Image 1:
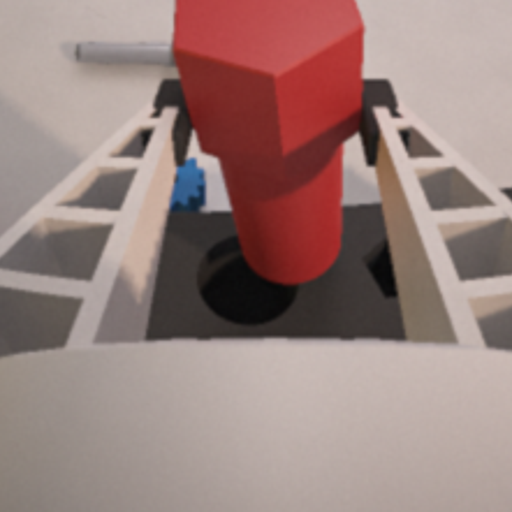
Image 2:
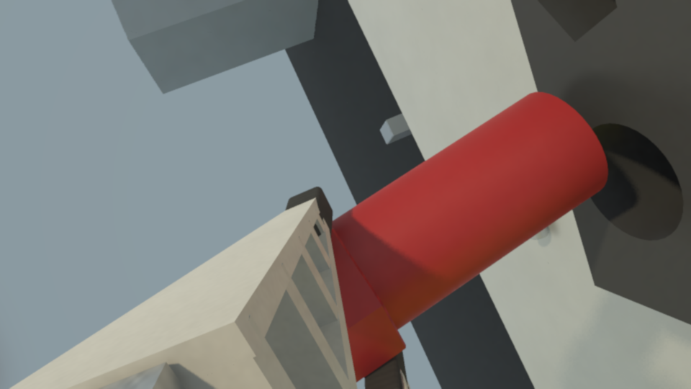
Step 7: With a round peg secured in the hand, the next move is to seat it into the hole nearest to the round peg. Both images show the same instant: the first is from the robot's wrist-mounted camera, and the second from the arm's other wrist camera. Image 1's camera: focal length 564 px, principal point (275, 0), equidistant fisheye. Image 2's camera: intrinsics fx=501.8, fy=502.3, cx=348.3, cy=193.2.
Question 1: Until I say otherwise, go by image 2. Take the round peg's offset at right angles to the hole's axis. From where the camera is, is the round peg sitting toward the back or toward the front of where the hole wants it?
back

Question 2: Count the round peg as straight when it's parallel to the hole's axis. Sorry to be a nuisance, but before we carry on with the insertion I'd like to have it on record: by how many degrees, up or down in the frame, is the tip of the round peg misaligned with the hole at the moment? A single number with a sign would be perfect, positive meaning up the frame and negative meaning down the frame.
+8°

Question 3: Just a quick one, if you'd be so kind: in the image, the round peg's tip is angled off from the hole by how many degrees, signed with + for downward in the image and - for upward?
-8°

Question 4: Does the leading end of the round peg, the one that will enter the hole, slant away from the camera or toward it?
toward

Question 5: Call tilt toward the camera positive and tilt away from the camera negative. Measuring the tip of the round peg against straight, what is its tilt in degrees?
+5°

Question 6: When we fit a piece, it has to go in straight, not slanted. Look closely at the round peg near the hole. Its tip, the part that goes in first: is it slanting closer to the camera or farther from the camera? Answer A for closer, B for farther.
A

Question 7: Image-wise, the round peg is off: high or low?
High
